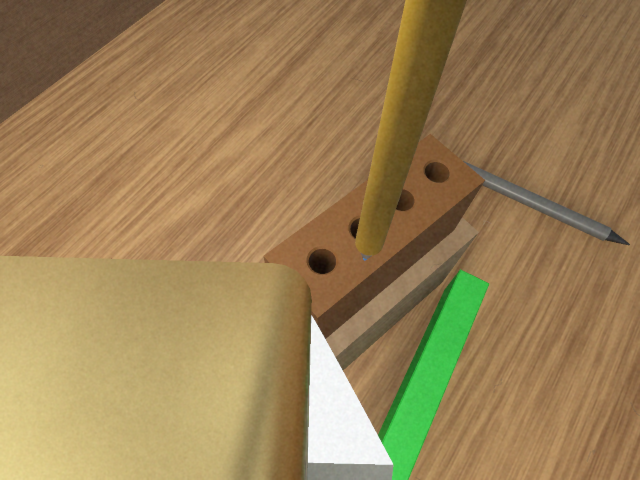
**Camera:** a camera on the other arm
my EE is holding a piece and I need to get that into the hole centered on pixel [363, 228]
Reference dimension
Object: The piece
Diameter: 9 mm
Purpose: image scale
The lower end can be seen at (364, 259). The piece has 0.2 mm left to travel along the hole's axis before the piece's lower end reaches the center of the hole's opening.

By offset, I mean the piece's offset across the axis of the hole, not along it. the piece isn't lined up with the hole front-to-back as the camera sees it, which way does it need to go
back, away from the camera
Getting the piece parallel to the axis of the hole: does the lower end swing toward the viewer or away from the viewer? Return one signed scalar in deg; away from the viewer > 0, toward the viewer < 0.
-1
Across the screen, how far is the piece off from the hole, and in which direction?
3.1 mm to the right
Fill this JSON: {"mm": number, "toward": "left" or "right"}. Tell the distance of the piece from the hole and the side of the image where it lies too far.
{"mm": 3.1, "toward": "right"}
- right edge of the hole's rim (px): (376, 231)
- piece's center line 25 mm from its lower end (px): (374, 225)
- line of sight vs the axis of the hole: 29 degrees
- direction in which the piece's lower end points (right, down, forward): [-0.02, 0.44, 0.90]
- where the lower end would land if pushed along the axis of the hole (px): (364, 259)
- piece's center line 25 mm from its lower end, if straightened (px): (374, 224)
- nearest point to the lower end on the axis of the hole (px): (363, 228)
